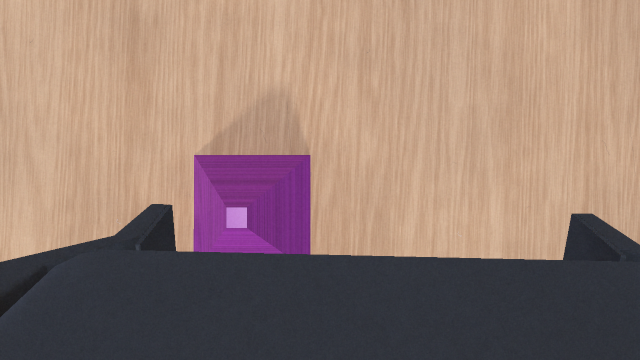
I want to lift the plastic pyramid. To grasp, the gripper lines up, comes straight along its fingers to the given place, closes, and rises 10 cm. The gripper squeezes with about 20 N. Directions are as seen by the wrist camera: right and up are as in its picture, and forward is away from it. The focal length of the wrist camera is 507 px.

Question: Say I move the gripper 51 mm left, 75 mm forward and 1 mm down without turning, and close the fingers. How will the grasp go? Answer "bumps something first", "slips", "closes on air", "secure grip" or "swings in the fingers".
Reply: slips

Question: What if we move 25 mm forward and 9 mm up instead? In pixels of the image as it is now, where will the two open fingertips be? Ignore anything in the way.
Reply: (199, 206) and (526, 213)

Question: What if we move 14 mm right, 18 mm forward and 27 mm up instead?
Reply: (240, 146) and (582, 153)
